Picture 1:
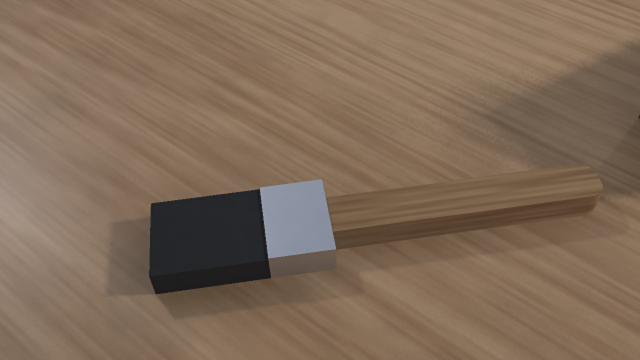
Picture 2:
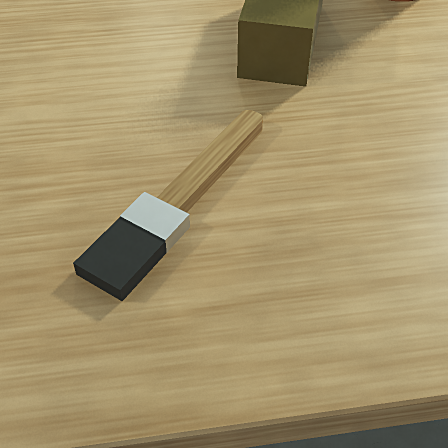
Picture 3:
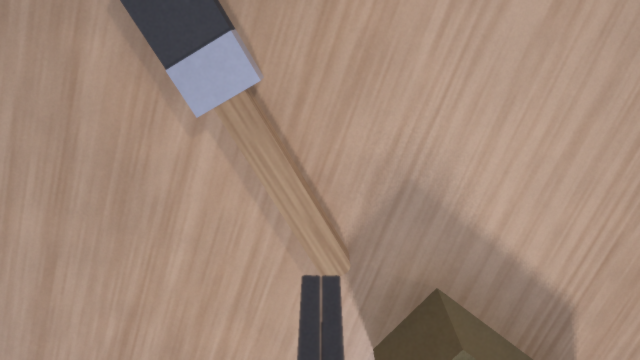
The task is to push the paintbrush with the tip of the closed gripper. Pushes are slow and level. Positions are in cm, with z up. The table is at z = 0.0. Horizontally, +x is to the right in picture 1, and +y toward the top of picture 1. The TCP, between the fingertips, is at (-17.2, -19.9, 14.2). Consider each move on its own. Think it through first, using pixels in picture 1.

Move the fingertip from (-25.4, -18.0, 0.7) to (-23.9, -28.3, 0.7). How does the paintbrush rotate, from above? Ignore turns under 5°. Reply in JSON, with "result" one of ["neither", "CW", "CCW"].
Center of mass: (343, 221)
Path: (236, 137) to (255, 335)
Looking along the push, its line passes 4.0 cm right of the center of mass.
Pushing on the right turns it counterclockwise.
Answer: {"result": "CCW"}

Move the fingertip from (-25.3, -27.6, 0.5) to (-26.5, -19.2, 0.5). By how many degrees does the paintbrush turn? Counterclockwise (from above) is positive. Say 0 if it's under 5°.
Center of mass: (343, 221)
Path: (219, 320) to (210, 159)
Looking along the push, its line passes 5.3 cm left of the center of mass.
Pushing on the left turns it clockwise.
Answer: -37
